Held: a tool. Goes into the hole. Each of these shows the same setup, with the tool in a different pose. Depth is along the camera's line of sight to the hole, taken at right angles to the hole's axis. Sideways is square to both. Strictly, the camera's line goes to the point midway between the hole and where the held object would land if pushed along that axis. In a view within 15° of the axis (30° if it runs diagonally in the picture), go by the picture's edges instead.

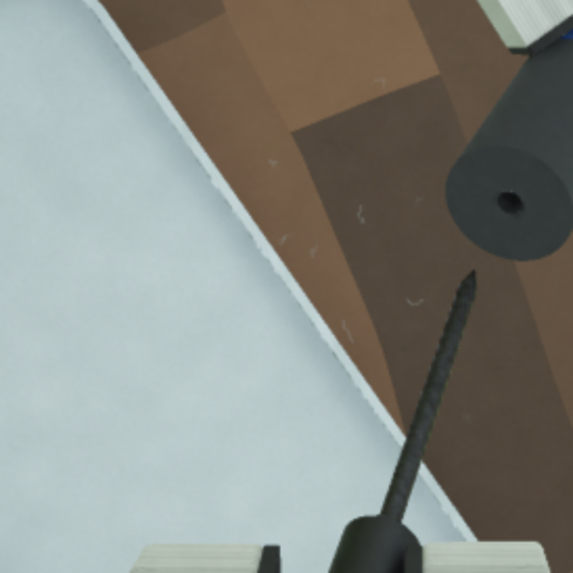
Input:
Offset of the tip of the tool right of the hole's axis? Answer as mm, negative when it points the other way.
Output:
0.5
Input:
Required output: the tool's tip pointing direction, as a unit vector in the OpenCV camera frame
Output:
[0.21, -0.58, 0.79]
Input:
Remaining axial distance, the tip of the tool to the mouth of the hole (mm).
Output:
11.2 mm

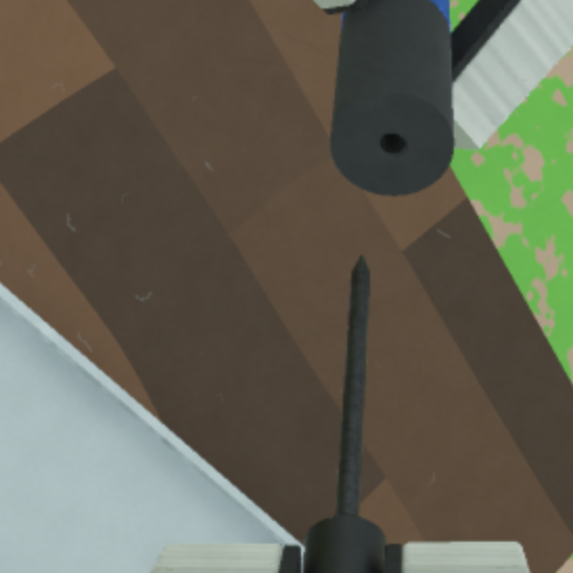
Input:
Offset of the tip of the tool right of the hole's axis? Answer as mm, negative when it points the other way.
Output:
-2.9
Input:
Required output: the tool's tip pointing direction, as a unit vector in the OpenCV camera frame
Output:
[-0.03, -0.62, 0.78]
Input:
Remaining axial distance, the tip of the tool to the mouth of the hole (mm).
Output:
25.3 mm

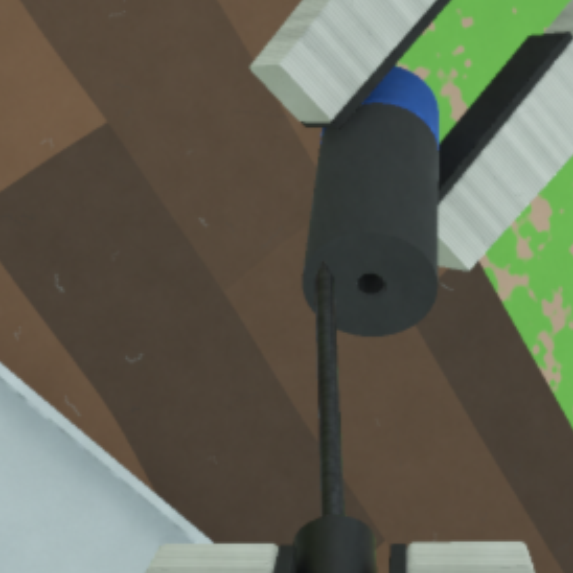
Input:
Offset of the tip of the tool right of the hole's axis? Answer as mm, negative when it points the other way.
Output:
-5.2
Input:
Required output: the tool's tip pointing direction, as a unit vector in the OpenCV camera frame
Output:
[-0.11, -0.60, 0.79]
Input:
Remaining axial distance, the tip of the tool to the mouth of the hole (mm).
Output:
4.7 mm

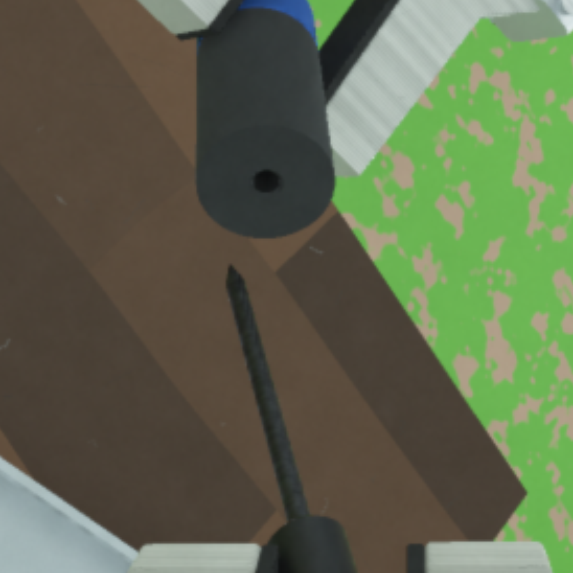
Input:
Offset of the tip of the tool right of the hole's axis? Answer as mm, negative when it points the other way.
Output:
-4.1
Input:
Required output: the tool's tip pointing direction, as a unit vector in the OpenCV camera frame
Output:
[-0.30, -0.60, 0.75]
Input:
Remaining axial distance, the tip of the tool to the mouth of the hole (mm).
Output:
10.8 mm
